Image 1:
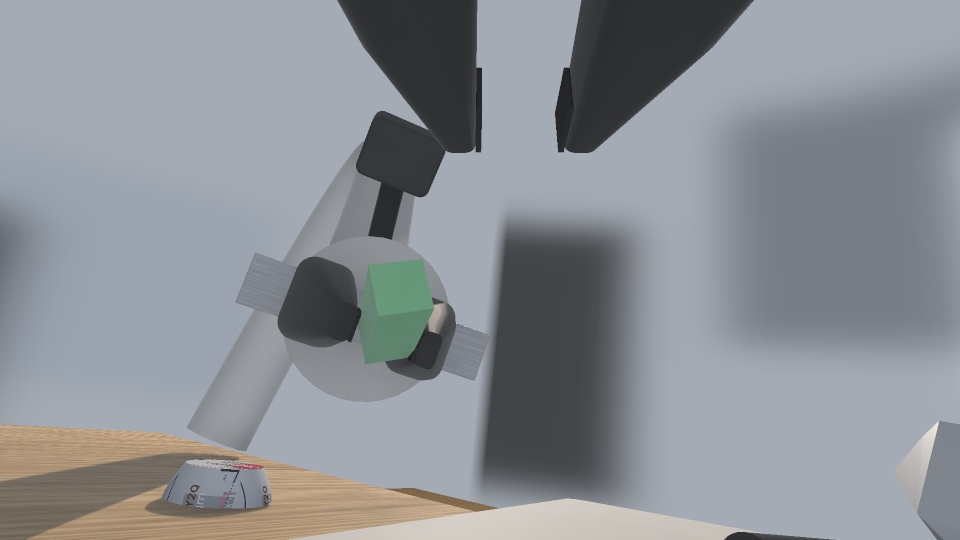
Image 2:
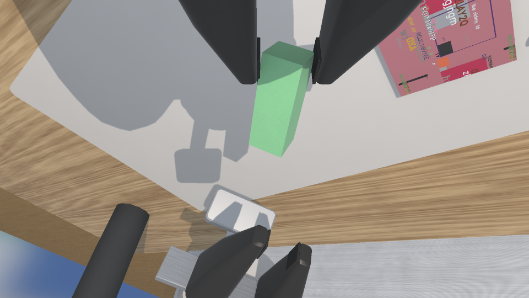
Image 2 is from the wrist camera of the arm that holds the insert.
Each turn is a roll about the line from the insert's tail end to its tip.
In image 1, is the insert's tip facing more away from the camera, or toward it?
Toward
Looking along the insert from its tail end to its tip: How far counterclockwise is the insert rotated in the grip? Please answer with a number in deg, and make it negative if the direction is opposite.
-25.5
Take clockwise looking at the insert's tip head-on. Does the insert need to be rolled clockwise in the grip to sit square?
Yes
